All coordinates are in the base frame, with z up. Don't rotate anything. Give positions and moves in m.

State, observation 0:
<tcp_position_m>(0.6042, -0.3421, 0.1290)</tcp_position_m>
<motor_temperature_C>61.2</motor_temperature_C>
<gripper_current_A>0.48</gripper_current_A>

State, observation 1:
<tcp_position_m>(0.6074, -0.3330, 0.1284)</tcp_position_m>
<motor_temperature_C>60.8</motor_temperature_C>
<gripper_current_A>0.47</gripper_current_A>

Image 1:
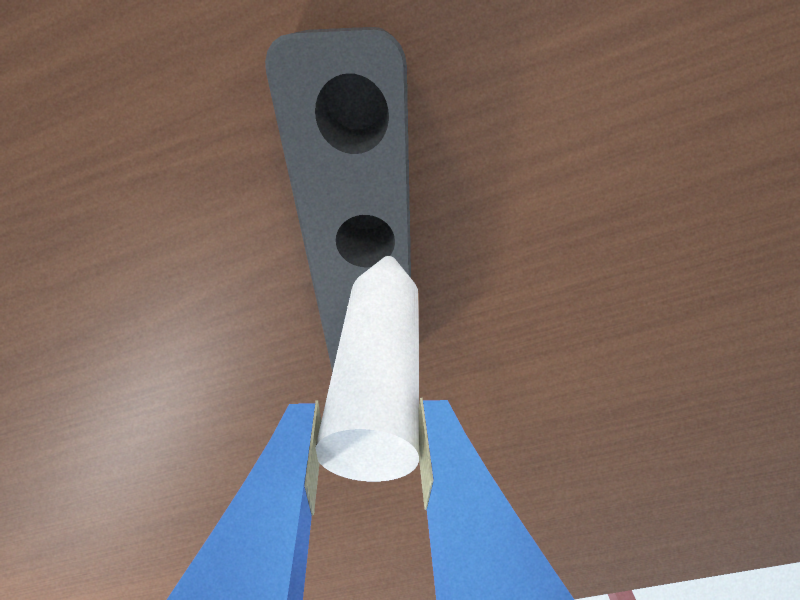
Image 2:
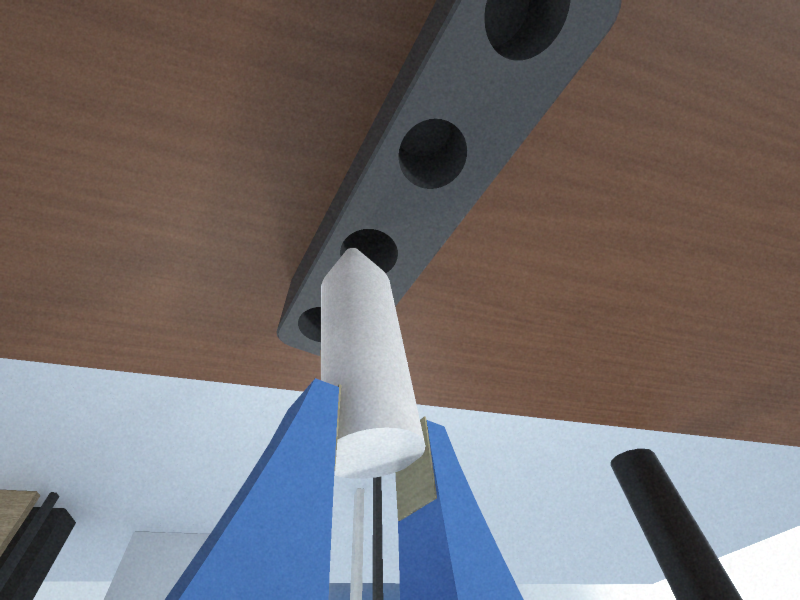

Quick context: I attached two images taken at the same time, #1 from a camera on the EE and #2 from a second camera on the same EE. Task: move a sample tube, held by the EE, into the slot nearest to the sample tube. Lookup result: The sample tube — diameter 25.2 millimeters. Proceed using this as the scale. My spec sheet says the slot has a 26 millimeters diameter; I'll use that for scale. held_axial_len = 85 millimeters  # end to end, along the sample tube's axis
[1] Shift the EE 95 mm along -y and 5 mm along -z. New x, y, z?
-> (0.6074, -0.4280, 0.1234)
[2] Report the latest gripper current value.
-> 0.47 A
